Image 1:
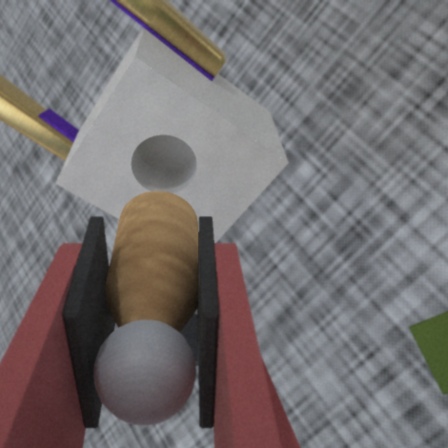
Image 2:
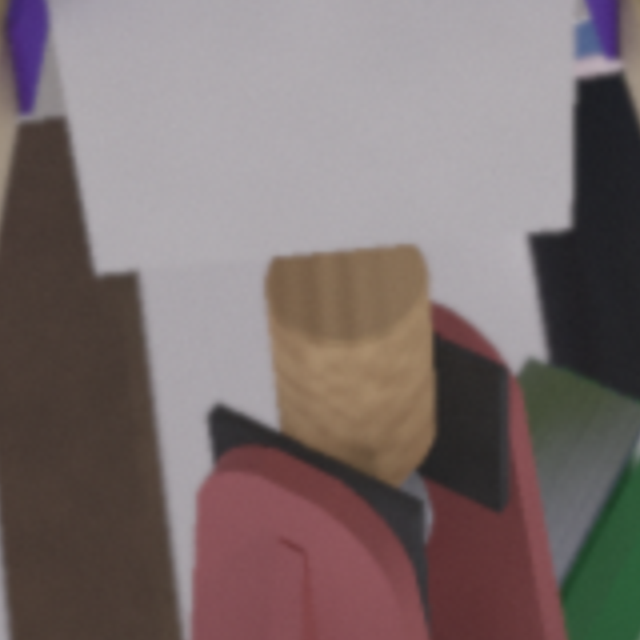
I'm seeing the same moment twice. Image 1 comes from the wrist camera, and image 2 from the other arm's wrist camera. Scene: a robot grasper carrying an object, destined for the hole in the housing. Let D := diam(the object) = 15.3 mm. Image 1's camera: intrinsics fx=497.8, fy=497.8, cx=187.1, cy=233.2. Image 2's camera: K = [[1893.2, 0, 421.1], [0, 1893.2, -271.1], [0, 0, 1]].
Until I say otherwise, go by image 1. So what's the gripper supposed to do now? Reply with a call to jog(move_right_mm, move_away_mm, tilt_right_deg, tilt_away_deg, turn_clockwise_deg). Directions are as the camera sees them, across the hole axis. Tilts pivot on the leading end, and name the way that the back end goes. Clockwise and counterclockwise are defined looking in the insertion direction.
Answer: jog(0.0, 0.0, 0, 0, 0)
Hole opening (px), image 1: (164,165)
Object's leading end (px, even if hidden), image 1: (158,223)
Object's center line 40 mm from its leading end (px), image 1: (143,395)
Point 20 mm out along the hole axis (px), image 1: (160,210)
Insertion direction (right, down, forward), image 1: [0.00, -0.57, 0.82]
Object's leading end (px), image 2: (346,277)
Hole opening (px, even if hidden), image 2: (332,80)
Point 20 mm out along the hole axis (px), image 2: (344,242)
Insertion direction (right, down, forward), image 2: [-0.03, -0.84, -0.55]
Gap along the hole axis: 25 mm
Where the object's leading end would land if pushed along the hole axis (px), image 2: (331,79)
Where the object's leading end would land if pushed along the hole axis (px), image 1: (164,165)
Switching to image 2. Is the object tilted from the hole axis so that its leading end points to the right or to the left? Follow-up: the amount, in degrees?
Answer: Left, 0.1°
